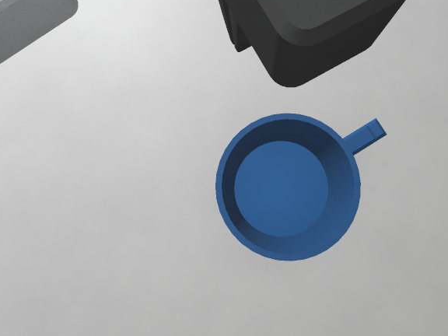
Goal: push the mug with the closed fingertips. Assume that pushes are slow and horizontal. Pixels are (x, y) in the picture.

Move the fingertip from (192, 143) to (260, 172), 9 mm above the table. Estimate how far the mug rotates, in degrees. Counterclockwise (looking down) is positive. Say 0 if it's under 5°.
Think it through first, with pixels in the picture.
In the picture, it goes mostly right.
The center of mass is at (291, 181).
The push's line passes through the center of mass.
Pushing right, through the center of mass, slides it with almost no turn.
Answer: 0
